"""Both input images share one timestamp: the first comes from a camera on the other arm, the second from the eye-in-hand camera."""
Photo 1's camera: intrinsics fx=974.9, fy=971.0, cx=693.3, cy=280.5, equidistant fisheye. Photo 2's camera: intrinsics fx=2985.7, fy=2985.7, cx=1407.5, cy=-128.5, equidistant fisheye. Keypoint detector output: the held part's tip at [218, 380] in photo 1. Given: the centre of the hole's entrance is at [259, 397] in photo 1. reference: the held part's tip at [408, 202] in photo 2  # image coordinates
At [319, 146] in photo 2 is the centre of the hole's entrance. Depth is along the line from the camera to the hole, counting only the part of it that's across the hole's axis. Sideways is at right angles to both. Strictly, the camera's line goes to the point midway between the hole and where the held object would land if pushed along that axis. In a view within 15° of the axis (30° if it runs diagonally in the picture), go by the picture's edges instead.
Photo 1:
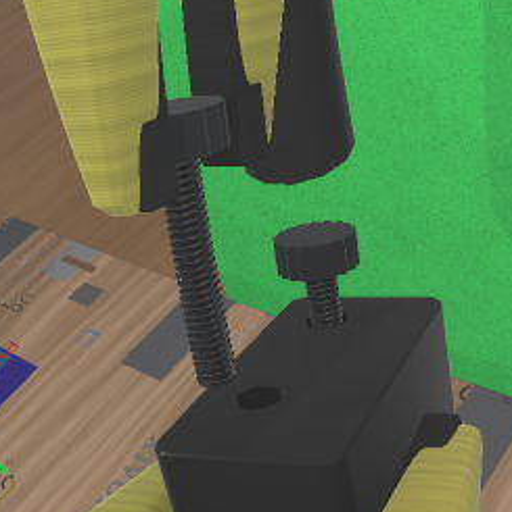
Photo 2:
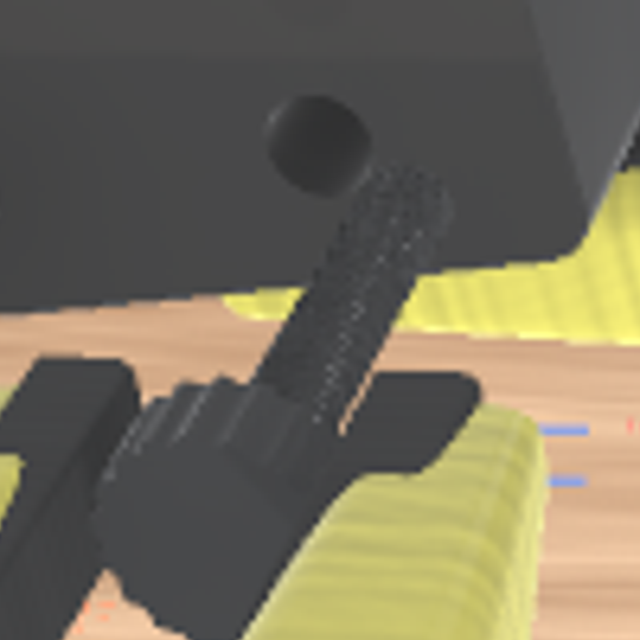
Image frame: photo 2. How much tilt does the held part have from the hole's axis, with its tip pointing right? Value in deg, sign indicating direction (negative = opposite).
0.0
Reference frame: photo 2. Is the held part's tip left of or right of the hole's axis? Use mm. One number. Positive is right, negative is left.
5.7
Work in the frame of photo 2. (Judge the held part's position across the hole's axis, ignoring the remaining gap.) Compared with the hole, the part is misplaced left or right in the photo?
Right
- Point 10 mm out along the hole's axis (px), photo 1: [244, 322]
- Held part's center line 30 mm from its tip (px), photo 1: [173, 121]
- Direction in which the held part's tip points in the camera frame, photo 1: [0.01, 0.93, 0.36]
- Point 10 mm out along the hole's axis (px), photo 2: [261, 236]
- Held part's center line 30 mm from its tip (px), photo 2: [225, 529]
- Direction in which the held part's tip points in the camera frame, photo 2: [-0.01, -0.39, 0.92]
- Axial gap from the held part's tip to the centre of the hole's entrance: 5.8 mm
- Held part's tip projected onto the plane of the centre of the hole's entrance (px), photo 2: [438, 150]
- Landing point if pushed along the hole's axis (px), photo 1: [228, 424]
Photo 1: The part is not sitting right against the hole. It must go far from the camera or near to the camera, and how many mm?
Far from the camera, by 5.4 mm.
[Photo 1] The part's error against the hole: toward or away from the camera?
Toward
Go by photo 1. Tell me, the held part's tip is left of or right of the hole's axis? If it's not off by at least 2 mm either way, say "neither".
Left
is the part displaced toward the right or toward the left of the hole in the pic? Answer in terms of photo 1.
toward the left
